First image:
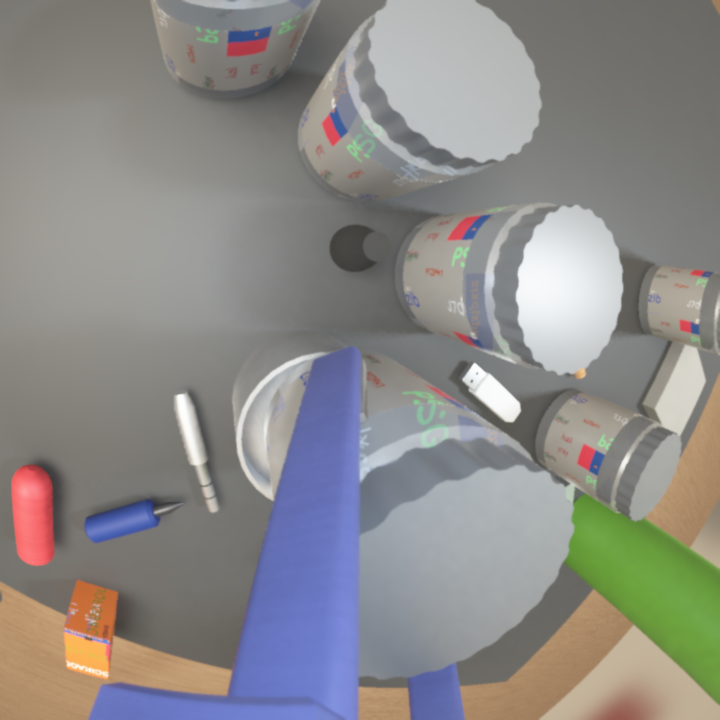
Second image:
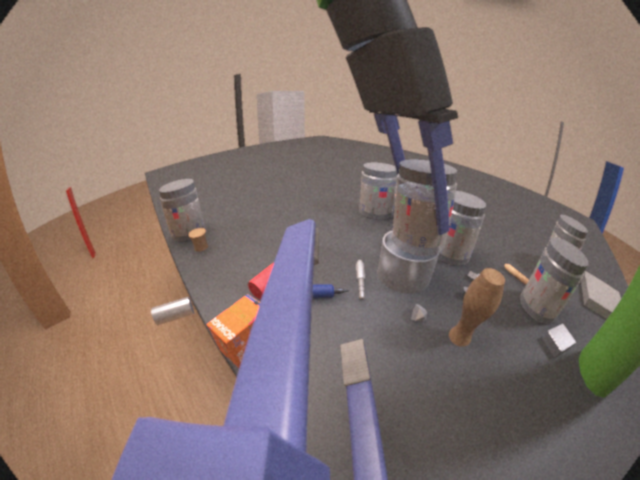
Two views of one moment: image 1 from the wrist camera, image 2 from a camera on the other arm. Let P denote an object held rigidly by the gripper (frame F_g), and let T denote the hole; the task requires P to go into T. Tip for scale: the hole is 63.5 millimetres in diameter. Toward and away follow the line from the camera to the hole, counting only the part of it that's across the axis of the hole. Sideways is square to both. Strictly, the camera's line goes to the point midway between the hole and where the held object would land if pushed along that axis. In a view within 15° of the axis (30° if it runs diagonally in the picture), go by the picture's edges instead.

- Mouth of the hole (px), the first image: (325, 438)
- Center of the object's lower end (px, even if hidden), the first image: (346, 428)
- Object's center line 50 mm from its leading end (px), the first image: (393, 500)
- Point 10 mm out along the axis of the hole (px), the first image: (332, 449)
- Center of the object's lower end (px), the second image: (418, 241)
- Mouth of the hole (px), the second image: (411, 243)
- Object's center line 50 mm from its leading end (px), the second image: (424, 200)
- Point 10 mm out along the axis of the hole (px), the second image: (413, 236)
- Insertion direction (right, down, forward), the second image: [0.00, 0.85, 0.53]
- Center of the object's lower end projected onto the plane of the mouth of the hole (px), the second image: (417, 242)
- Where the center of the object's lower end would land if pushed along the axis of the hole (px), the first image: (345, 426)
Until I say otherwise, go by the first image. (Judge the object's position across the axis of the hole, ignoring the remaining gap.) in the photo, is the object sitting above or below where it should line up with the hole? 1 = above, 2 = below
1
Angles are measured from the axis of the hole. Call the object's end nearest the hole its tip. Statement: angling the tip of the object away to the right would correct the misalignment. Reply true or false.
false
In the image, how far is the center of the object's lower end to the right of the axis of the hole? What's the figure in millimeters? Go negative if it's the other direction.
8.1
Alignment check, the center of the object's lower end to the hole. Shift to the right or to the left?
Left
